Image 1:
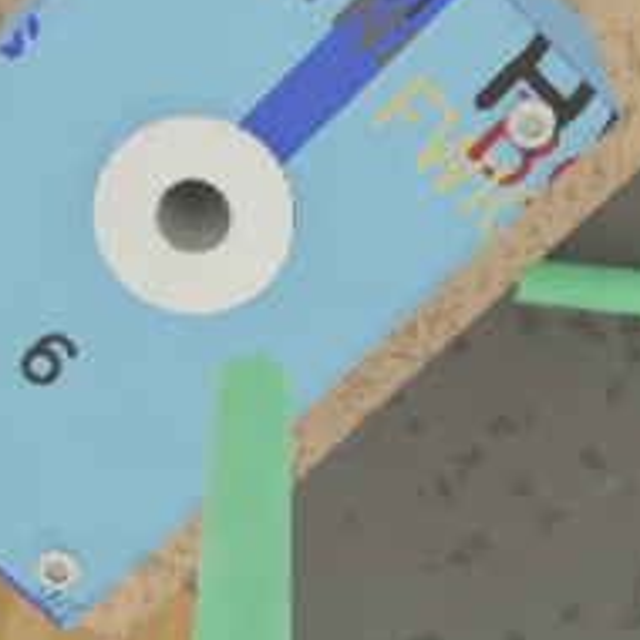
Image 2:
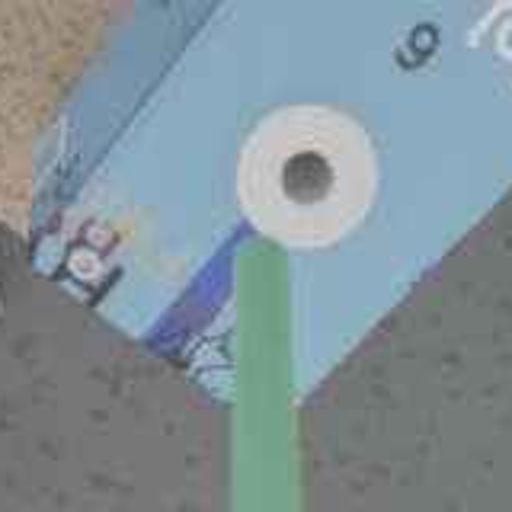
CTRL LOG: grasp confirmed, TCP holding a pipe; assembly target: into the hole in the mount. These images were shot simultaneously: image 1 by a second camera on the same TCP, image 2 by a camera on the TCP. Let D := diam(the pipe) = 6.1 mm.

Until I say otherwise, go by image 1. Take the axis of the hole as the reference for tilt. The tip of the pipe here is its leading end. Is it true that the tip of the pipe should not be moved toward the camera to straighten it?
Yes
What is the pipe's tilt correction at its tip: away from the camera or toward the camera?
The tip needs 2° away from the camera.
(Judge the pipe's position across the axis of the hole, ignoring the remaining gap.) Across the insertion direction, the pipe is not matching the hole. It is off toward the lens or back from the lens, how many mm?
Back from the lens, 3.6 mm.
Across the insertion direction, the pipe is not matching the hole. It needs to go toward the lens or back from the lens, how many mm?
Toward the lens, 3.6 mm.
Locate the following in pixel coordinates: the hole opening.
[193, 217]
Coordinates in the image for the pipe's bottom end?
[252, 389]
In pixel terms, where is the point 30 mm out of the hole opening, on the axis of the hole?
[161, 333]
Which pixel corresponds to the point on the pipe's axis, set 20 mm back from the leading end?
[247, 501]
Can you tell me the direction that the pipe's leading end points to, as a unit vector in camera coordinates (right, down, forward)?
[0.00, -0.51, 0.86]
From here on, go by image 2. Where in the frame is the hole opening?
[307, 179]
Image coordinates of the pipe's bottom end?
[261, 262]
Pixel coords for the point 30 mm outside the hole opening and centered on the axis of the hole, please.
[327, 310]
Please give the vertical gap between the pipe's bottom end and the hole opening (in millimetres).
28.1
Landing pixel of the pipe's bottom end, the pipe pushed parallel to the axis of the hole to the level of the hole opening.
[249, 141]
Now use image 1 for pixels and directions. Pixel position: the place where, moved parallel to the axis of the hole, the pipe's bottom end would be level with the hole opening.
[270, 275]
